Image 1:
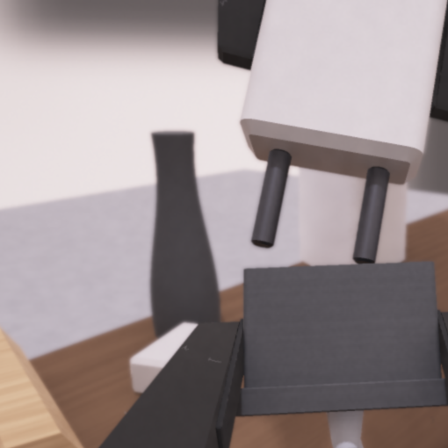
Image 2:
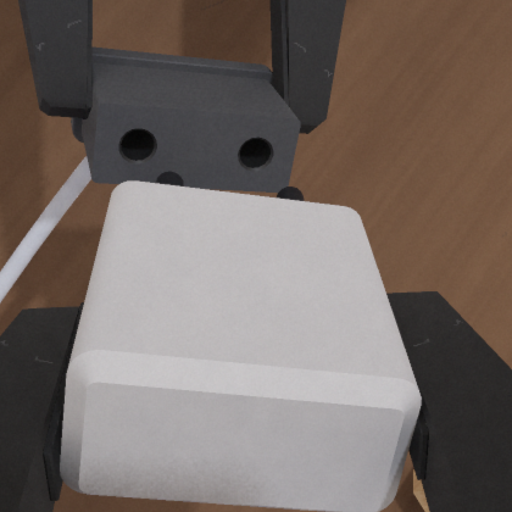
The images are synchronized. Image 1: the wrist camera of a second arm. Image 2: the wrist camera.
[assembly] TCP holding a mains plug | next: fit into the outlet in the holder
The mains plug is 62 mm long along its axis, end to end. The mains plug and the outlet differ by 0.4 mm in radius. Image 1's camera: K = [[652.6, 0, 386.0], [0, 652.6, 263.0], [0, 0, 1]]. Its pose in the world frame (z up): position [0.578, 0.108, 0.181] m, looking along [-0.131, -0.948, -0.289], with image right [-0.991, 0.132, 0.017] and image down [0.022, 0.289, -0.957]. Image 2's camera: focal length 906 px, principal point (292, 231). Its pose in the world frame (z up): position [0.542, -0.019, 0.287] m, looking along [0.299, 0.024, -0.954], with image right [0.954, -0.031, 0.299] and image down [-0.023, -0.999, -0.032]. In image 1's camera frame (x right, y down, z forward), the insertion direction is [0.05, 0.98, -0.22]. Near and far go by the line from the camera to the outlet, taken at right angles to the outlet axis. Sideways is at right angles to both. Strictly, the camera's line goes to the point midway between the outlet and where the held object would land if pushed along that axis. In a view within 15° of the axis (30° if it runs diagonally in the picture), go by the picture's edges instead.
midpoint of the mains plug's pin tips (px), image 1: (312, 254)
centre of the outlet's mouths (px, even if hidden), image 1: (340, 272)
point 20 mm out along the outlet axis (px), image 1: (336, 166)
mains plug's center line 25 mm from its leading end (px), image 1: (336, 130)
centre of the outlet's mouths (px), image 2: (198, 150)
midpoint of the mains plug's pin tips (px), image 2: (230, 190)
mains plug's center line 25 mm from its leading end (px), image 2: (233, 265)
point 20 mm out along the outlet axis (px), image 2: (225, 206)
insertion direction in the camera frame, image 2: [-0.28, -0.46, 0.84]
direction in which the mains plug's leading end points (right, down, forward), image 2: [-0.08, -0.44, 0.89]
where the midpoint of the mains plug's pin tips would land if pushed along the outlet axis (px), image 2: (224, 178)
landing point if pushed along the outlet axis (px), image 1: (313, 278)
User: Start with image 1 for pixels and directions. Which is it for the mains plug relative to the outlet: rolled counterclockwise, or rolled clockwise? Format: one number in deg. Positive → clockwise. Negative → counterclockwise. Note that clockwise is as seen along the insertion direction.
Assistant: -1.0
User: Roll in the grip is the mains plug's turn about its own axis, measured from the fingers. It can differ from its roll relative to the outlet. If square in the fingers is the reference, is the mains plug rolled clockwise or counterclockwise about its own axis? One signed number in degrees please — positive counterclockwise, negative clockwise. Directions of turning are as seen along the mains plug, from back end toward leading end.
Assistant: -9.8
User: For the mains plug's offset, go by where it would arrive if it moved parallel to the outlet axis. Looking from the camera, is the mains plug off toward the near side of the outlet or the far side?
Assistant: Far side
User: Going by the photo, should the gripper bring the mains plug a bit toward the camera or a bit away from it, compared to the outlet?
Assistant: A bit toward the camera, 4.7 mm.
